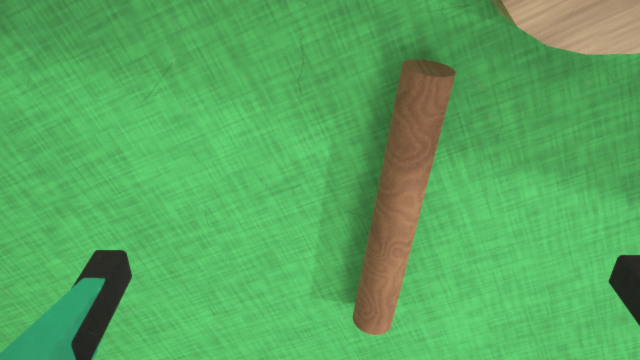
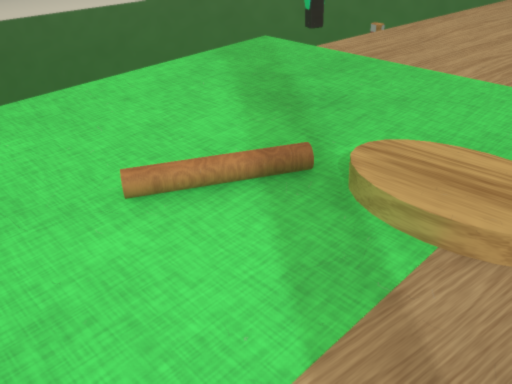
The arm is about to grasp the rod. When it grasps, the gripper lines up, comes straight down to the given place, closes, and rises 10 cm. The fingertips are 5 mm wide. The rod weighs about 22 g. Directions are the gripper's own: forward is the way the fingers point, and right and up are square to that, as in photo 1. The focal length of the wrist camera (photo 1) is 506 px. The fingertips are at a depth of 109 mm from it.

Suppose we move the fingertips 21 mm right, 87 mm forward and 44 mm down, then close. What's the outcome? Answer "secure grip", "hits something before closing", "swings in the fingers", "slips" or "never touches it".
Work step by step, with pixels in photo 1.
Open fingertips: (273, 209) and (528, 211)
Their height above the table: 15 mm
Way in: clear.
The fingers overlap it by 4 mm from their tips.
They meet a corner or a slope.
That's too steep for friction to hold.
Answer: slips
